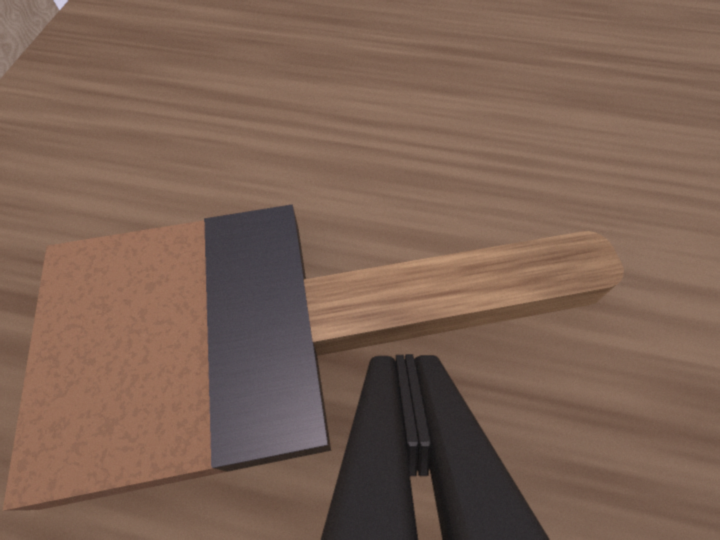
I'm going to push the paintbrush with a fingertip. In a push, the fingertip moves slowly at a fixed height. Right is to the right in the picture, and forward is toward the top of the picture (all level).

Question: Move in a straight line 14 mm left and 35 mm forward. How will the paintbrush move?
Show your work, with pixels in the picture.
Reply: The push goes from (404, 367) to (348, 249).
In the picture, it goes mostly up.
The center of mass is at (270, 324).
The push's line passes right of the center of mass.
Pushing up, right of the center of mass, turns it counterclockwise.
Answer: It slides, and turns counterclockwise by about 25° (seen from above).

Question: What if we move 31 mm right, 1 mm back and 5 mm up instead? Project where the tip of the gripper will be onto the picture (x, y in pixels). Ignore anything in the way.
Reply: (536, 364)

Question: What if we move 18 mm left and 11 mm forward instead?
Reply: (332, 327)
